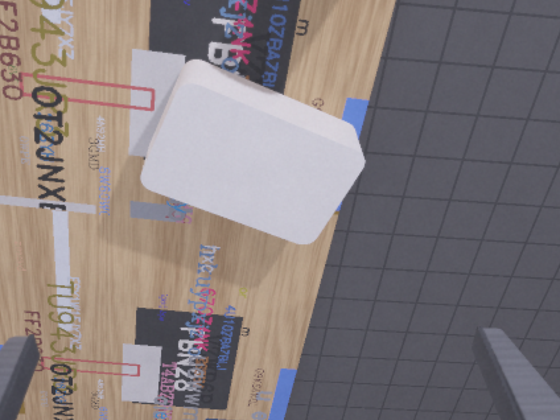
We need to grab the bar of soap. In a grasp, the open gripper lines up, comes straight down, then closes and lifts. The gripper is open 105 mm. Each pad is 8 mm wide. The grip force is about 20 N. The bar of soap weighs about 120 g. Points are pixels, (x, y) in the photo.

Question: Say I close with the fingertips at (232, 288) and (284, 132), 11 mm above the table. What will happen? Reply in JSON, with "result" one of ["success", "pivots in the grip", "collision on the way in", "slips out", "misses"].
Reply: {"result": "collision on the way in"}
